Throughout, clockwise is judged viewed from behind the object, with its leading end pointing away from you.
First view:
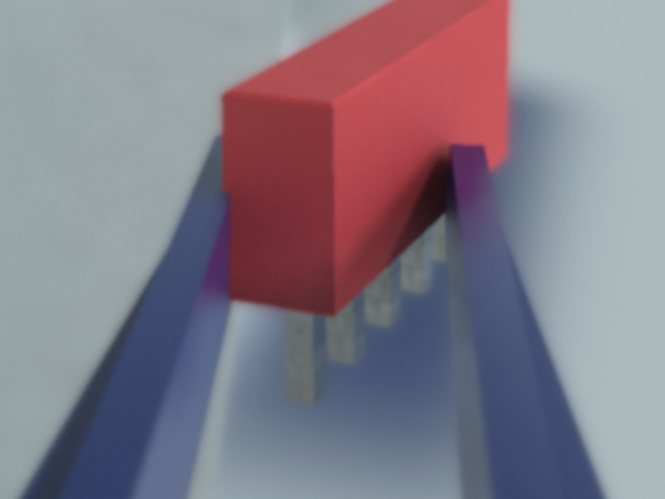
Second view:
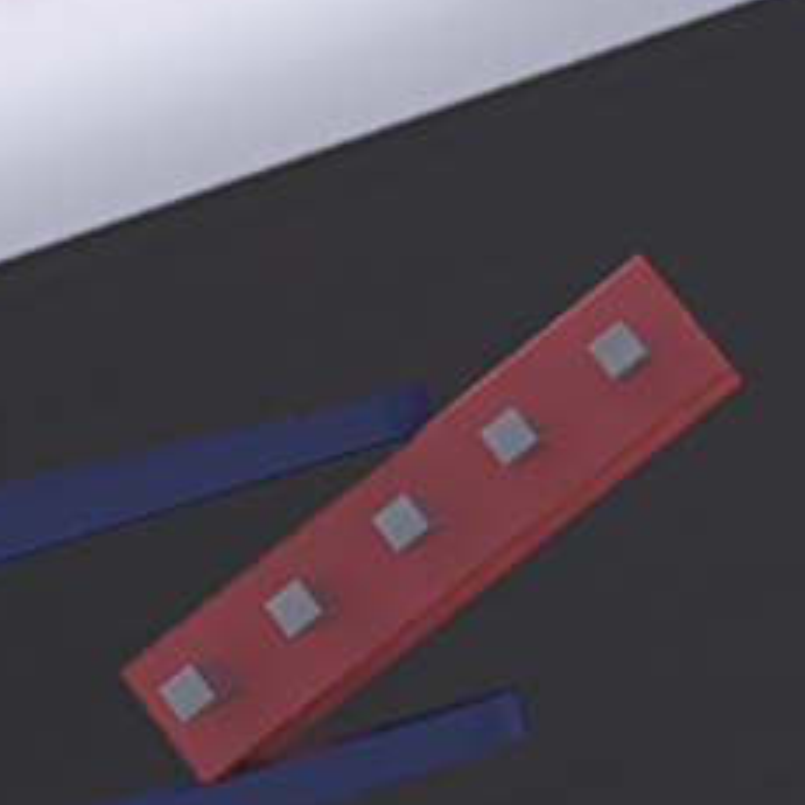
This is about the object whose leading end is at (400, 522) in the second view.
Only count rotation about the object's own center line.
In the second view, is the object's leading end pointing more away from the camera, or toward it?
toward

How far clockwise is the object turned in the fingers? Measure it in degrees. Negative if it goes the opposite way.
21

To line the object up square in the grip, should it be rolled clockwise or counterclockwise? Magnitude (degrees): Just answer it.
counterclockwise, 21°
